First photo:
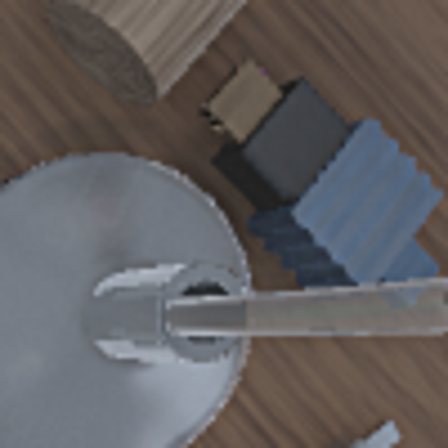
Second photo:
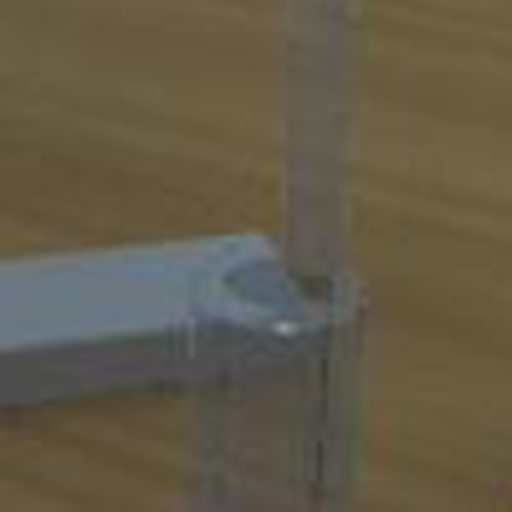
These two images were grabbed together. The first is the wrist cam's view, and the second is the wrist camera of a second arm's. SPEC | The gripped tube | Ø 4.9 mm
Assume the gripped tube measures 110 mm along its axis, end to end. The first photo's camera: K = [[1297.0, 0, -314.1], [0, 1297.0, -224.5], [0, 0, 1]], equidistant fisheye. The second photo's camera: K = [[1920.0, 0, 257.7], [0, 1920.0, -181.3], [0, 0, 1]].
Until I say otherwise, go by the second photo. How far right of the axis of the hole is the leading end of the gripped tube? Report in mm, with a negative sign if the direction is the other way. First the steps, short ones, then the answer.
Tip at (314, 259), hole at (278, 282)
Gap along the axis ≈ 0.9 mm
Pushed straight in, it lands at (313, 270)
Its miss has a component of 34.2 px right
Scale that way ≈ 12.76 px/mm
Offset = 34.2 / 12.76 = 2.7 mm
Answer: +2.7
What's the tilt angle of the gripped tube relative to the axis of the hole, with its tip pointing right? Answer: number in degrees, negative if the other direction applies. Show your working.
Tip at (314, 259)
10 mm back along its center line: (318, 143)
If it were straight, that would be at (321, 142)
The difference has a component of 3.1 px left
At about 12.91 px/mm, that's 3.1 / 12.91 = 0.2 mm
Its back end leans asin(0.2 / 10) = 1° that way, so its tip points right
Answer: +1
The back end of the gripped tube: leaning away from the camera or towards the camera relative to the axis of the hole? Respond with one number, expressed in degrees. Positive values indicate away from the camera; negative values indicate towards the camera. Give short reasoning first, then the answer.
If it were straight, the gripped tube would be seen about 63° from end-on
It's seen about 62° from end-on
Its back end leans 63 - 62 = 1° towards the camera, so its tip points away from the camera
Answer: -1
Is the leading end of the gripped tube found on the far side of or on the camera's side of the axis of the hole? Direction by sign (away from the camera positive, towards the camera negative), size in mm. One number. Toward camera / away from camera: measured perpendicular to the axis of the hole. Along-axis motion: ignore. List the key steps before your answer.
The second photo: tip at (314, 259), hole at (278, 282)
The first photo: tip at (182, 316), hole at (204, 312)
Let g be the gap along the axis, d the offset away from the second photo's camera, and s the offset to the right in the second photo
s ≈ 2.7 mm
In the second photo it looks 1.9 mm out along the axis: 0.88 g + 0.47 d = 1.9
In the first photo it looks 0.5 mm across the axis (down is positive): 0.82 d - 0.57 s = 0.5
Solving: g = 0.8 mm, d = 2.5 mm
Answer: +2.5
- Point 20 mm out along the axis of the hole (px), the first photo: (268, 308)
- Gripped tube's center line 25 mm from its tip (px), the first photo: (266, 314)
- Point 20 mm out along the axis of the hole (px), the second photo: (291, 41)
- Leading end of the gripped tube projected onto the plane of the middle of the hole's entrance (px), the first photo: (179, 316)
